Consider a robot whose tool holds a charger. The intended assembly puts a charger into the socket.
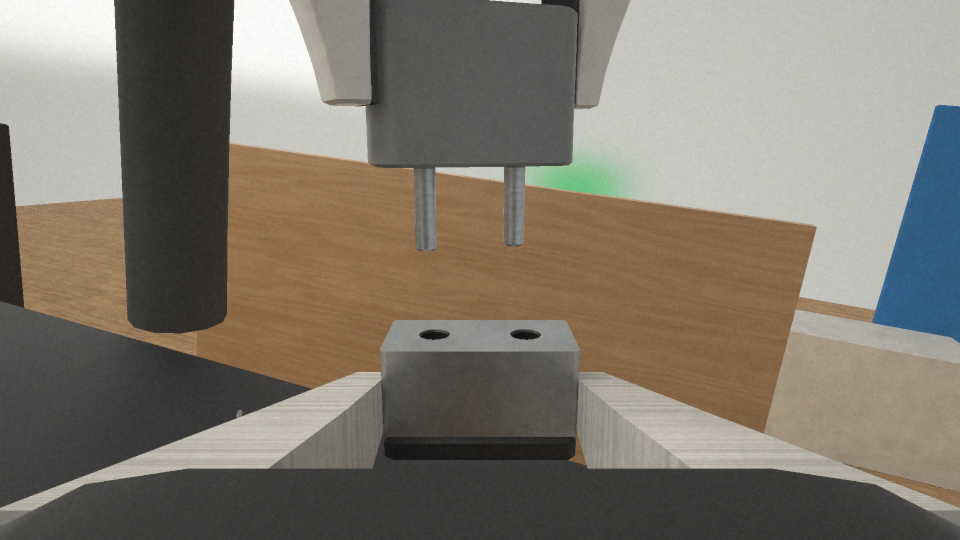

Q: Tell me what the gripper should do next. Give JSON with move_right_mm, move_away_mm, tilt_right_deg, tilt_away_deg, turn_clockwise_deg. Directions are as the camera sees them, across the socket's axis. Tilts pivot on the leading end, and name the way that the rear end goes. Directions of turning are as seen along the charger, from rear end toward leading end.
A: {"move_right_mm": 1.8, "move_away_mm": -4.3, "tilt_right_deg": 0, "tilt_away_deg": 0, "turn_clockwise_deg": 17}

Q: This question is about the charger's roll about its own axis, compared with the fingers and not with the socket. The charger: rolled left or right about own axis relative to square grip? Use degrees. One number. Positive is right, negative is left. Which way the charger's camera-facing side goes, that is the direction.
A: -10
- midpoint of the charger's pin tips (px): (471, 247)
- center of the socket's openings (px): (480, 334)
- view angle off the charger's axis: 79 deg
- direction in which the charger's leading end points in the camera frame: [0.00, 0.98, 0.22]
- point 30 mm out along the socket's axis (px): (480, 189)
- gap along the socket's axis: 0.018 m
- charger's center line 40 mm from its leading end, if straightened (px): (470, 44)
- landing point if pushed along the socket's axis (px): (471, 327)
